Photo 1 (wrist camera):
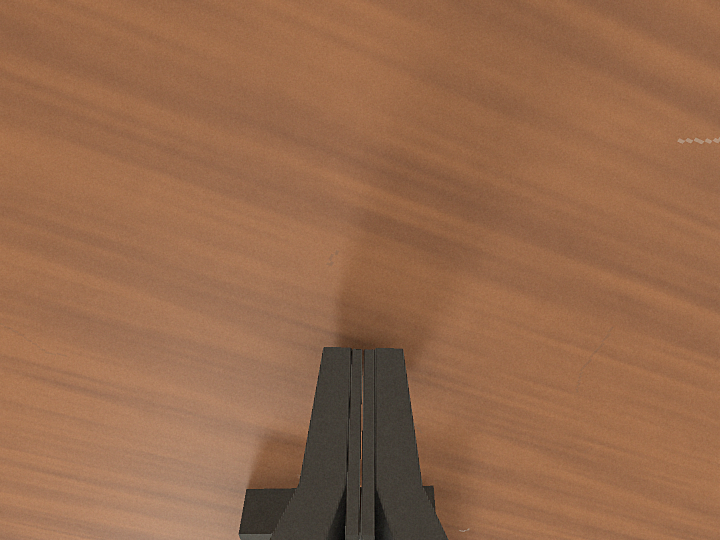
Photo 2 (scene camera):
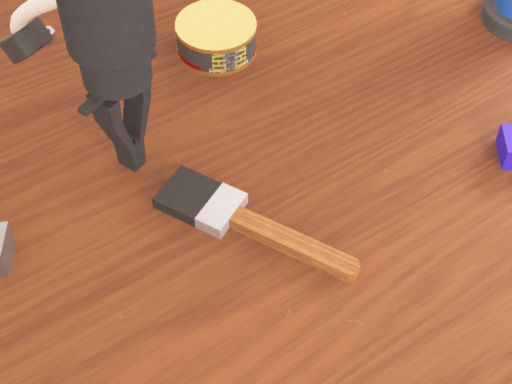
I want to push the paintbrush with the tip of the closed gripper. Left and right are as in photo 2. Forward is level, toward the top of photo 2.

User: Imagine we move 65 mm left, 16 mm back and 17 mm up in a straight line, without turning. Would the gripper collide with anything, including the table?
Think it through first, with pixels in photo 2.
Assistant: Path of the gripper's tip: [132, 162] to [57, 162]
Height above the table: 4 mm to 21 mm
Nothing is in the way.
Answer: No
